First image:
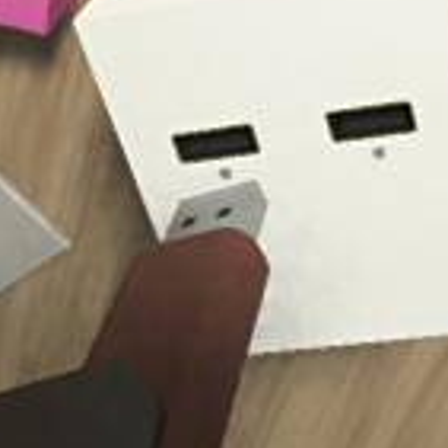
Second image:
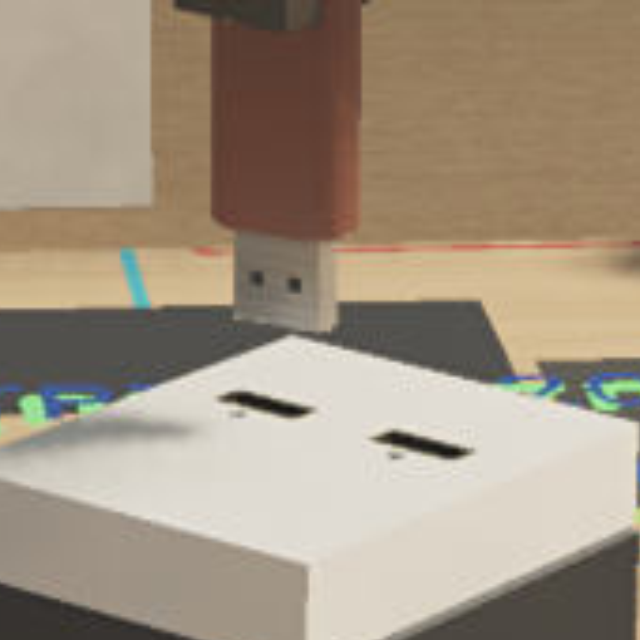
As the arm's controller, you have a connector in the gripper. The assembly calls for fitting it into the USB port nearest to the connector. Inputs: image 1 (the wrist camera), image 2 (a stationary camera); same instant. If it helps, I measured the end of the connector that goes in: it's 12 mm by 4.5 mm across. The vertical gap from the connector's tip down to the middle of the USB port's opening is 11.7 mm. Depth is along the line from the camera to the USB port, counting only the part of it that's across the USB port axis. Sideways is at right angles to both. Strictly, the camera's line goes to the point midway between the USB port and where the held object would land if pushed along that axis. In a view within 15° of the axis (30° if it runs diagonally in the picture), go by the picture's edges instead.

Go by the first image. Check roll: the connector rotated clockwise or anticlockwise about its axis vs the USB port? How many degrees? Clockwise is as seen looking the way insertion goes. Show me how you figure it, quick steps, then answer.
Across its tip, its midline runs from (186, 211) to (263, 190)
Matched to the USB port, that would run from (184, 206) to (265, 195)
So it's rolled about 9° anticlockwise
Answer: Anticlockwise, 9 degrees
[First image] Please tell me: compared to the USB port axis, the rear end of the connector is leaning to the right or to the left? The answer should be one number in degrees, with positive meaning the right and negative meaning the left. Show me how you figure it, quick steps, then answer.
Tip at (224, 201)
30 mm back along its center line: (154, 389)
If it were straight, that would be at (154, 389)
The difference has a component of 0.0 px to the right
At about 9.23 px/mm, that's 0.0 / 9.23 = 0.0 mm
Its rear end leans asin(0.0 / 30) = 0° that way
Answer: 0
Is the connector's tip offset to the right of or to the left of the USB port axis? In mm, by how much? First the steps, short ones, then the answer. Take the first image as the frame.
Tip at (224, 201), USB port at (215, 143)
Gap along the axis ≈ 11.7 mm
Pushed straight in, it lands at (244, 148)
Its miss has a component of 28.1 px to the right
Scale that way ≈ 6.67 px/mm
Offset = 28.1 / 6.67 = 4.2 mm
Answer: Right, 4.2 mm
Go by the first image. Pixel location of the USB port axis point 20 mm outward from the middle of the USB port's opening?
(175, 239)
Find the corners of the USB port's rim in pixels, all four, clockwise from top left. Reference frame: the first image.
(172, 135), (250, 124), (259, 152), (182, 162)
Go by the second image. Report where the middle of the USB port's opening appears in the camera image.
(265, 404)
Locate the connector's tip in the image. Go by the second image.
(284, 322)
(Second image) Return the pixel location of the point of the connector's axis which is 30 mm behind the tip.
(285, 79)
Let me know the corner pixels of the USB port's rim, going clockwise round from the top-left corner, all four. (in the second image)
(213, 399), (238, 389), (318, 410), (293, 420)
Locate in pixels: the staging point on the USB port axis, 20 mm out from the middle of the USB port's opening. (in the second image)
(266, 247)
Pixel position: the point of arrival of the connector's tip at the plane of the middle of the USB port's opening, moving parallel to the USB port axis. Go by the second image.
(284, 414)
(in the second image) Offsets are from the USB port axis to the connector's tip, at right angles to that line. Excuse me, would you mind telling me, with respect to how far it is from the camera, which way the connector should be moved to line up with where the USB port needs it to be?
Farther from the camera
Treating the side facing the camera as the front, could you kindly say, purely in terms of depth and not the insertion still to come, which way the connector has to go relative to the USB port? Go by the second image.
Toward the back
